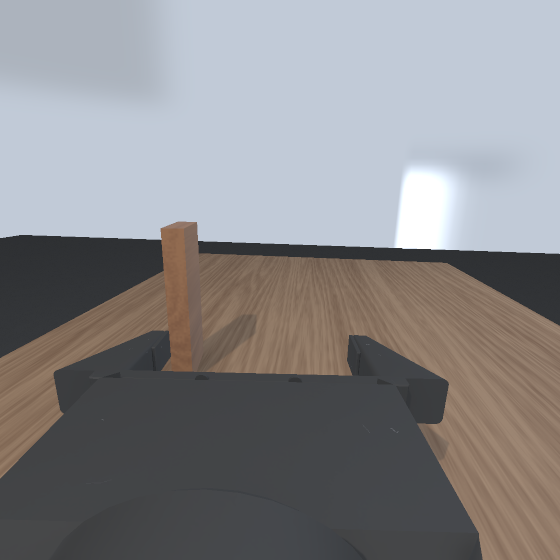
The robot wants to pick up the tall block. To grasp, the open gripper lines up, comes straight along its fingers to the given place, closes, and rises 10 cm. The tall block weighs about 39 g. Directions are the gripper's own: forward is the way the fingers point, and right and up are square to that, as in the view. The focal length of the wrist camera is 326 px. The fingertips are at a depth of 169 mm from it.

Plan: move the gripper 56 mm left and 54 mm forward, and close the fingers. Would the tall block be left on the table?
No
